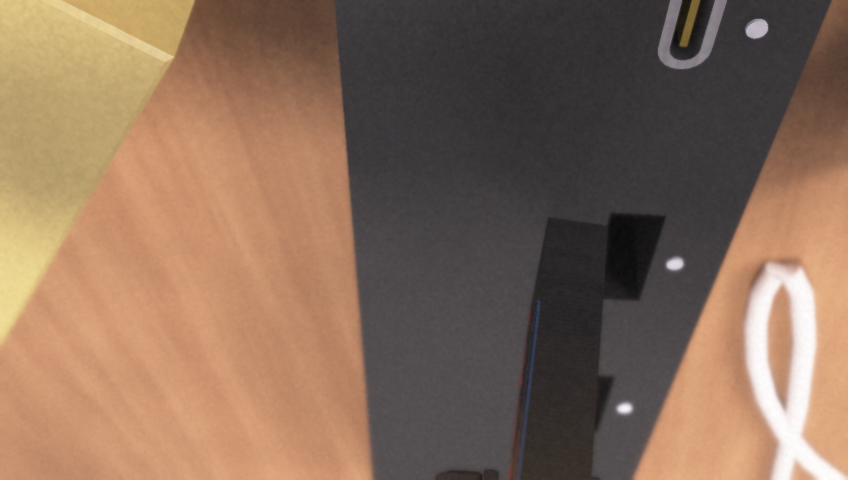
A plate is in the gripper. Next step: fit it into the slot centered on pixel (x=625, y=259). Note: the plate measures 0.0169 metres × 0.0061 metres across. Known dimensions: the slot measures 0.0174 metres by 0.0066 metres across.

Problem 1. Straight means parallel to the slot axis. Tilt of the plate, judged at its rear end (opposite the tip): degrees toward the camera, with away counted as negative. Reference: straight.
2°
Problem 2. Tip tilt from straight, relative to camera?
2° away from the camera.
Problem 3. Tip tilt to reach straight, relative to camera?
2° toward the camera.
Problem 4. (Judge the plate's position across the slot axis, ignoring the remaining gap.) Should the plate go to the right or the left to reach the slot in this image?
The right
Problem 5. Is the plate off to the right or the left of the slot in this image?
The left
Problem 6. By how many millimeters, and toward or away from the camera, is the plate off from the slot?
13 mm toward the camera.
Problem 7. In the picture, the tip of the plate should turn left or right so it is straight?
left
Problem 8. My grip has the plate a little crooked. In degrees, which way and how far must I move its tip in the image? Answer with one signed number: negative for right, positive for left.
6°
